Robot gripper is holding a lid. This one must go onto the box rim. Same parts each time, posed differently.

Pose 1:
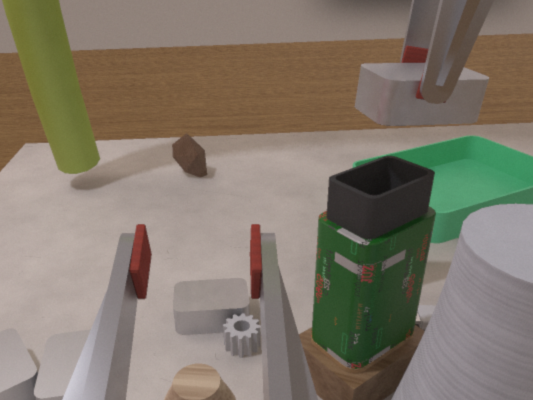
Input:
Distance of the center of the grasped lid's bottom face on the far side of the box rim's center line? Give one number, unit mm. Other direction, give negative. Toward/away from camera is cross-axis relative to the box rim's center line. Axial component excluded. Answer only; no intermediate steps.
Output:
+16.5
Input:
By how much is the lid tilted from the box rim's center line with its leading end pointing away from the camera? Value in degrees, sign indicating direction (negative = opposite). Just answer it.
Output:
-1
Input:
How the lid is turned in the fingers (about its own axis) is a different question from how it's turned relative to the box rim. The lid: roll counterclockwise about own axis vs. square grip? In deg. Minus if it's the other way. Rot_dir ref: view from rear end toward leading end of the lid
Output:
+18
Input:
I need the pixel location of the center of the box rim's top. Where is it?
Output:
(382, 175)
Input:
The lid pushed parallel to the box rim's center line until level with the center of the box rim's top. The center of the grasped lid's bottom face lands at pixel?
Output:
(406, 164)
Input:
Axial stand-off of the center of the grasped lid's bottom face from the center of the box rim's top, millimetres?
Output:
26.9 mm

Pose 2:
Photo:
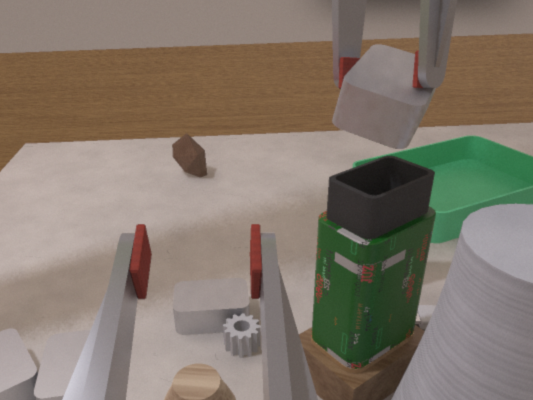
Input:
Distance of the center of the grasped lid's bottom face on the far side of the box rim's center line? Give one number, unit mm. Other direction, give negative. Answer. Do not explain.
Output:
-4.8
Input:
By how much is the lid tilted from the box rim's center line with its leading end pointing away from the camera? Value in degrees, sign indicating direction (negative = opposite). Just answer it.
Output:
+10
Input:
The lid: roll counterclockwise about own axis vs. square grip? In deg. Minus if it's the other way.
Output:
+27
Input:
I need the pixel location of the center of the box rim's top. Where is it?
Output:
(382, 175)
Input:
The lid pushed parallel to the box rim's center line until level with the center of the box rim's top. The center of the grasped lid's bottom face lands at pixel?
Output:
(374, 178)
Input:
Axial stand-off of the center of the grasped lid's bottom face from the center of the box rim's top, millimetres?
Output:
32.4 mm

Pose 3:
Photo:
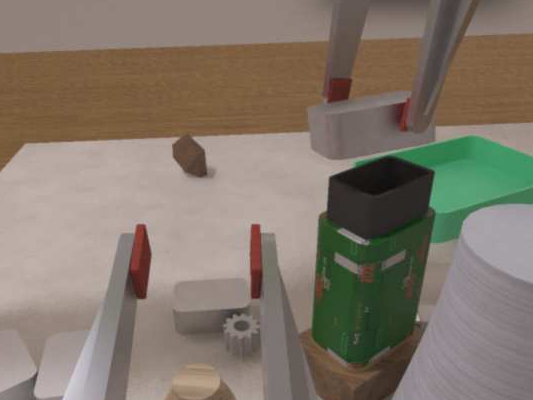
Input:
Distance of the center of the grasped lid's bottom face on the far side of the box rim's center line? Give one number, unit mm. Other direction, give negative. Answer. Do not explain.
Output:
-2.3
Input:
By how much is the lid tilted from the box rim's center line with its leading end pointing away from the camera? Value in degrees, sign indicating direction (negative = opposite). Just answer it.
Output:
-7
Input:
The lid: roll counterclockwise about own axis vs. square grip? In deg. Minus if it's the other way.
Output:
-24
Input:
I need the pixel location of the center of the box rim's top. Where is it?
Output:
(382, 175)
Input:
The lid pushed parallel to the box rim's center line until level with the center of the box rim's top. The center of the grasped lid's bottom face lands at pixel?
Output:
(367, 175)
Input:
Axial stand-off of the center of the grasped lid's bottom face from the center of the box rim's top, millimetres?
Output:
16.1 mm
